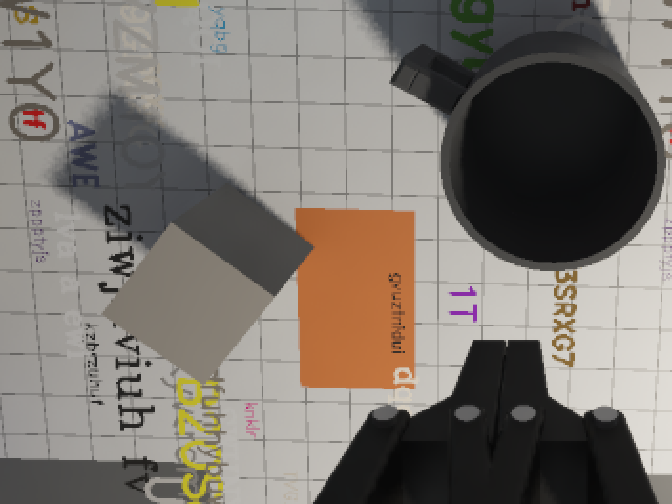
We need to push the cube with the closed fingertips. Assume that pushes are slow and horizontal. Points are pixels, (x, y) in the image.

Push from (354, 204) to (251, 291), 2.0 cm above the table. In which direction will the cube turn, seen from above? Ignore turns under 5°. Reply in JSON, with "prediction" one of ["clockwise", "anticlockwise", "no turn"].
{"prediction": "clockwise"}
